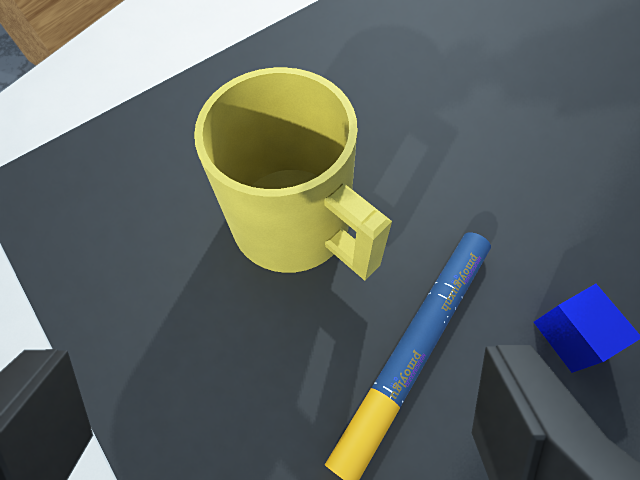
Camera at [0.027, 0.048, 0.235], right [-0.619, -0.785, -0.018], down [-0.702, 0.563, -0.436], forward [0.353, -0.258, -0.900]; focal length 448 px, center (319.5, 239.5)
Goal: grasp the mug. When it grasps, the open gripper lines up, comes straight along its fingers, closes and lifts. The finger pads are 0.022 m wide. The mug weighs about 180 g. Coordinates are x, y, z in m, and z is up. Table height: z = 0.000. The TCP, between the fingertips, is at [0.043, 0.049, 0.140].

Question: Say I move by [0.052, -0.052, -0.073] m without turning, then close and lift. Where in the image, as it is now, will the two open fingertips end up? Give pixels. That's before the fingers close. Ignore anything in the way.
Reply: [227, 233] and [418, 231]

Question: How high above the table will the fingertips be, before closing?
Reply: 0.067 m

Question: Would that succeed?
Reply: No
